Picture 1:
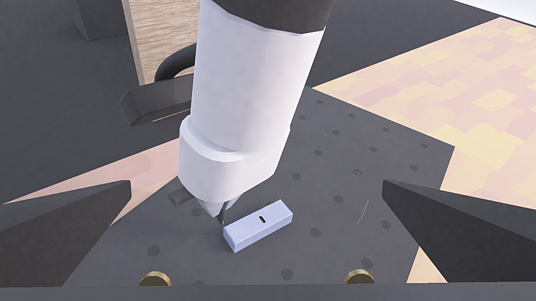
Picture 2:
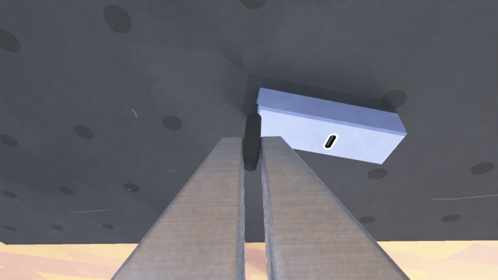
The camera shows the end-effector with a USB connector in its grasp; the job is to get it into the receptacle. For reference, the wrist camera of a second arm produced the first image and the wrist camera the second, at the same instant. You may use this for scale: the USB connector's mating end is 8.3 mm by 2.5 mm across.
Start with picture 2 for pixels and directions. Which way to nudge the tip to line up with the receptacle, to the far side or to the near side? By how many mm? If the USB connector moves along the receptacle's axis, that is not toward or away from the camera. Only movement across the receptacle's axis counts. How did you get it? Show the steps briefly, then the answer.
Picture 2: tip at (255, 111), receptacle at (330, 141)
Picture 1: tip at (220, 221), receptacle at (262, 219)
Let g be the gap along the axis, d the offset away from picture 2's camera, and s the offset to the right in picture 2
s ≈ -30.3 mm
In picture 2 it looks -17.0 mm out along the axis: 0.72 g + 0.68 d + 0.12 s = -17.0
In picture 1 it looks -6.5 mm out along the axis: 0.59 g - 0.42 d + 0.69 s = -6.5
Solving: g = 5.9 mm, d = -25.9 mm
So: Far side, 25.9 mm
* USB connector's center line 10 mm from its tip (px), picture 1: (220, 215)
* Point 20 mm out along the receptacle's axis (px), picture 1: (263, 206)
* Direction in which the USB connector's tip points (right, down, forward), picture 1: [-0.08, 0.74, 0.66]
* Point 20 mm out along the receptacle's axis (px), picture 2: (337, 176)
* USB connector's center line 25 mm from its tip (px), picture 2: (250, 159)
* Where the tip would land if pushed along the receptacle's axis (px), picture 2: (256, 101)
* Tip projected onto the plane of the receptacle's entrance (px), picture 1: (220, 225)
